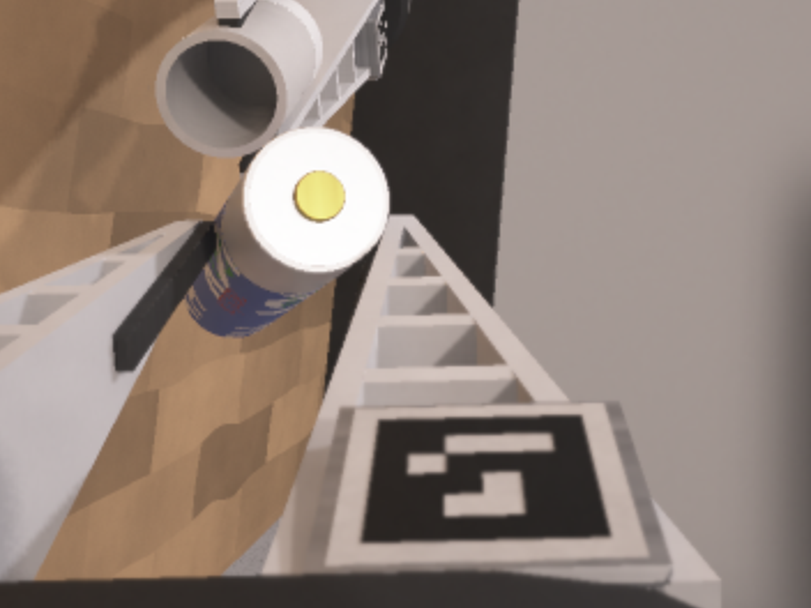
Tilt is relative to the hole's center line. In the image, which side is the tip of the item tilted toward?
Left

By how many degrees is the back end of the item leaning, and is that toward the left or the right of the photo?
23°, toward the right.

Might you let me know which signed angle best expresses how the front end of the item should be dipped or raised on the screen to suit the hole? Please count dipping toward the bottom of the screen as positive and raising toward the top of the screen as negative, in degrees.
-34°

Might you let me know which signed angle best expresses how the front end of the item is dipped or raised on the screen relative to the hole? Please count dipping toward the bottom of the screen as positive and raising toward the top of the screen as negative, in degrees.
+34°

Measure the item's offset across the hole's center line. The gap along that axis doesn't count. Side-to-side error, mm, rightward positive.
3 mm

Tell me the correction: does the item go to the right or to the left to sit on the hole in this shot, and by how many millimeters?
To the left, 3 millimeters

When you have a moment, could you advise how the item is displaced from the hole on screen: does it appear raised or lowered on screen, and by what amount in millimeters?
Lowered, 32 mm

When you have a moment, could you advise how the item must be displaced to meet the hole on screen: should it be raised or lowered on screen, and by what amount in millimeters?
Raised, 32 mm
